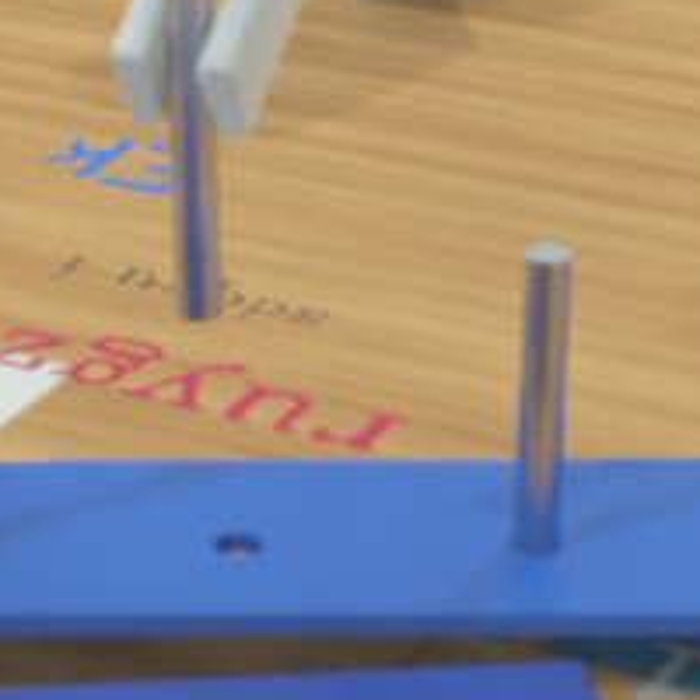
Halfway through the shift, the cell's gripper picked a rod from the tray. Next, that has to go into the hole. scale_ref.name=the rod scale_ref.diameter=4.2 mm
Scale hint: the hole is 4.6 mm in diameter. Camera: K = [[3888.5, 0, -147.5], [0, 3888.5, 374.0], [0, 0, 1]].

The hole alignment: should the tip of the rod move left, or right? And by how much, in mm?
right, 3.6 mm
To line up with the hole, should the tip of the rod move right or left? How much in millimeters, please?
right, 3.6 mm
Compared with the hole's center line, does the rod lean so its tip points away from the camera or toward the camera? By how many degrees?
toward, 2°
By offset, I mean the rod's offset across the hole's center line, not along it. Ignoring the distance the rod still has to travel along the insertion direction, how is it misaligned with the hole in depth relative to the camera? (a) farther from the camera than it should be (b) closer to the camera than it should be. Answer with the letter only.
b
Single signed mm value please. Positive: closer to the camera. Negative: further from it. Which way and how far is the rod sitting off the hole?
9.3
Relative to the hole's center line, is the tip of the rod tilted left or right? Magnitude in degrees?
right, 2°
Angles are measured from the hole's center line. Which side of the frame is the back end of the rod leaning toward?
Left
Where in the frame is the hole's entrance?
(238, 544)
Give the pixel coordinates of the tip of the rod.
(199, 313)
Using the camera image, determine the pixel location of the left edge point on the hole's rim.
(213, 544)
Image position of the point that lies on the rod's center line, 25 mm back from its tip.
(189, 34)
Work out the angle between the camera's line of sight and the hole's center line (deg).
62°
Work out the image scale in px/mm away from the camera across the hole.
5.1
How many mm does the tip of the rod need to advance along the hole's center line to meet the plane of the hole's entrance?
27.2 mm
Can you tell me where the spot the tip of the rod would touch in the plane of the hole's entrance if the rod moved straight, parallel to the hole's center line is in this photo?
(198, 592)
